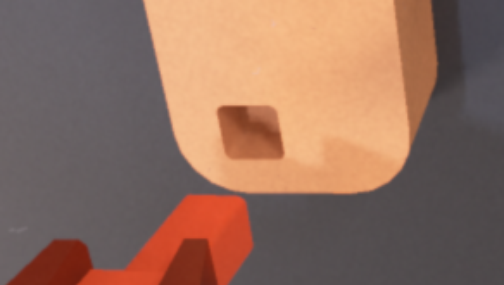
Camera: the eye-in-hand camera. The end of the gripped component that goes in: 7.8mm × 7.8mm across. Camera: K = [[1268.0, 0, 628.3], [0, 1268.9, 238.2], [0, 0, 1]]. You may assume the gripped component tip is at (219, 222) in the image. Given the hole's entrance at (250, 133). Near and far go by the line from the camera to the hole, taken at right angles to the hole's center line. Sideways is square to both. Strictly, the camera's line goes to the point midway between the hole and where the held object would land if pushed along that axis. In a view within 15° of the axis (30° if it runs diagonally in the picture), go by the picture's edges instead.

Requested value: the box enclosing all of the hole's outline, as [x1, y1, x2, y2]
[214, 105, 285, 160]
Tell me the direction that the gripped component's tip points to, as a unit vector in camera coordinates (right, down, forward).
[0.08, -0.49, 0.87]
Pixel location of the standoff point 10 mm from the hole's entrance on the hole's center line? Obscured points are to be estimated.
(228, 169)
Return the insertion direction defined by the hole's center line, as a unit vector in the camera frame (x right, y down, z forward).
[0.03, -0.52, 0.85]
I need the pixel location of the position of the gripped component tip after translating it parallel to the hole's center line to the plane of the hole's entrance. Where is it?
(253, 165)
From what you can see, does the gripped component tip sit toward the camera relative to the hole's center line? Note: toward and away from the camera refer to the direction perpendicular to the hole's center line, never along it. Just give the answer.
No
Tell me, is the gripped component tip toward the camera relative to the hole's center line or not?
No
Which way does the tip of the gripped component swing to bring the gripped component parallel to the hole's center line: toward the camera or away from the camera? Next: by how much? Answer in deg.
0°
